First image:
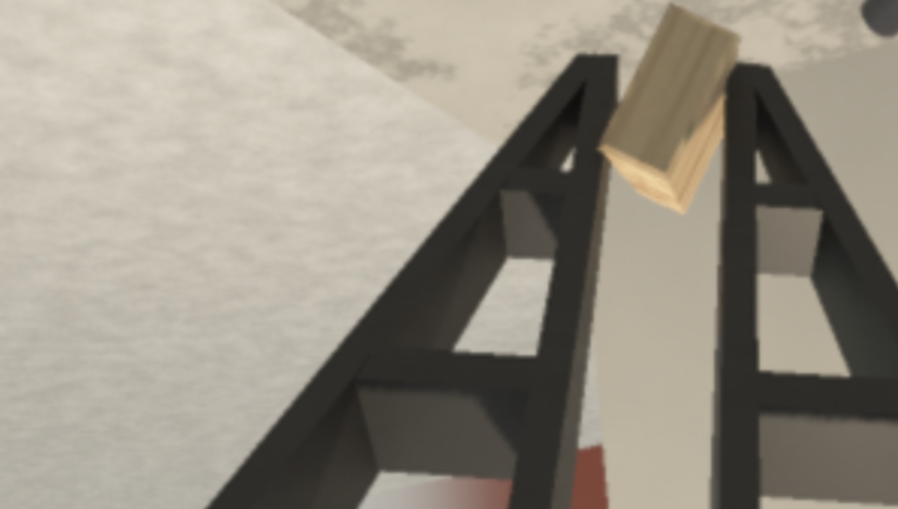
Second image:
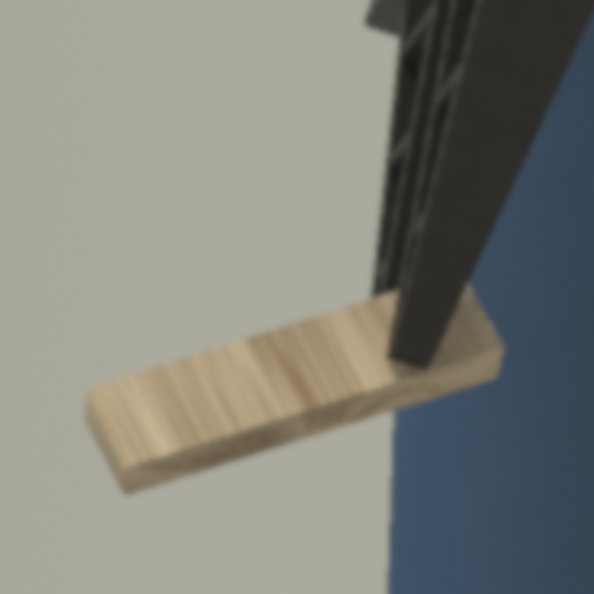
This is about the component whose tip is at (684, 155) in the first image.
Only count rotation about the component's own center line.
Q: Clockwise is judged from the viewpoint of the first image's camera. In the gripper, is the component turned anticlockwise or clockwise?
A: clockwise
